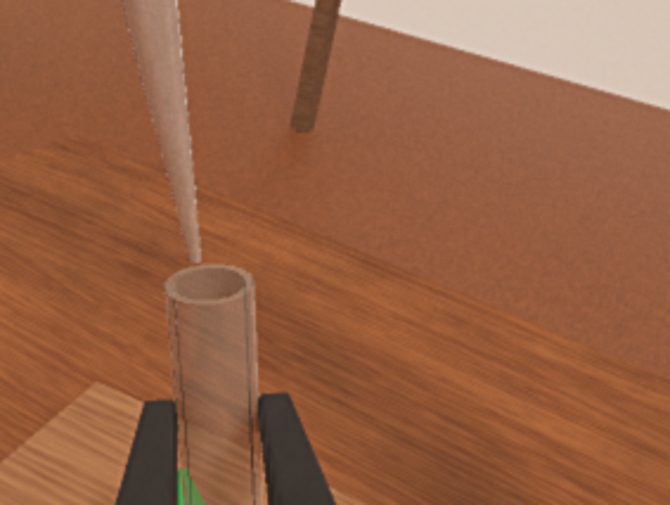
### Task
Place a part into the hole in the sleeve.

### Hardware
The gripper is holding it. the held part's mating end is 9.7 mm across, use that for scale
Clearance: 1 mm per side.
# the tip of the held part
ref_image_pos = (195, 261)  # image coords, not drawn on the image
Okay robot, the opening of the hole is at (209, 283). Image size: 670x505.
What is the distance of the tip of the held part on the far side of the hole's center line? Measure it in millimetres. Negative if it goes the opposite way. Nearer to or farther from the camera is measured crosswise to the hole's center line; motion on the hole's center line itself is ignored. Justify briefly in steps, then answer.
Tip at (195, 261), hole at (209, 283)
Gap along the axis ≈ 5.0 mm
Pushed straight in, it lands at (197, 290)
Its miss has a component of 5.6 px toward the camera
Scale that way ≈ 2.81 px/mm
Offset = 5.6 / 2.81 = 2.0 mm
So: -2.0
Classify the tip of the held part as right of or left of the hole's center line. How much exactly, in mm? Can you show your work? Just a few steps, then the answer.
Tip at (195, 261), hole at (209, 283)
Gap along the axis ≈ 5.0 mm
Pushed straight in, it lands at (197, 290)
Its miss has a component of 12.0 px left
Scale that way ≈ 6.28 px/mm
Offset = 12.0 / 6.28 = 1.9 mm
So: Left, 1.9 mm
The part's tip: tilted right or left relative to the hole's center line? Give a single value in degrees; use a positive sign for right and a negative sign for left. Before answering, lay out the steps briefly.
Tip at (195, 261)
30 mm back along its center line: (161, 67)
If it were straight, that would be at (182, 68)
The difference has a component of 21.2 px left
At about 7.01 px/mm, that's 21.2 / 7.01 = 3.0 mm
Its rear end leans asin(3.0 / 30) = 6° that way, so its tip points right
So: 6
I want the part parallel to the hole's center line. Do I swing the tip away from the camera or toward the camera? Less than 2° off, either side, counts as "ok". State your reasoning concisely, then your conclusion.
If it were straight, the part would be seen about 65° from end-on
It's seen about 70° from end-on
Its rear end leans 70 - 65 = 5° away from the camera, so its tip points toward the camera
So: Away
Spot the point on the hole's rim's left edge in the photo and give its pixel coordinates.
(172, 286)
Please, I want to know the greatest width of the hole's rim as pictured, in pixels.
73 px
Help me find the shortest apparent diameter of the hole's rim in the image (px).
32 px
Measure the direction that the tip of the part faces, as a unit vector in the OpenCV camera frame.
[0.17, 0.91, 0.37]
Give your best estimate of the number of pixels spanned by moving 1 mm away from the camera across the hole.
2.8
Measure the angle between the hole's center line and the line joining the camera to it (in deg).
64°
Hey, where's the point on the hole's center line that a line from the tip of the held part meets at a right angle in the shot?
(207, 255)
